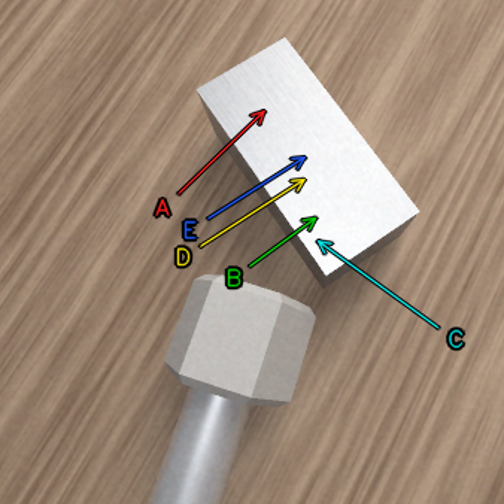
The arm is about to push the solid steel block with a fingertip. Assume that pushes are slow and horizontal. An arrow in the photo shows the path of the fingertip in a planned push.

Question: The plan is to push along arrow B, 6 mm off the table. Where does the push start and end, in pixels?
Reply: From (249, 266) to (315, 218)

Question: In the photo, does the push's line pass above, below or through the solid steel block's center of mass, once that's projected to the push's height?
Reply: Below it

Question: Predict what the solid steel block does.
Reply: It slides, and turns counterclockwise by about 20° (seen from above).
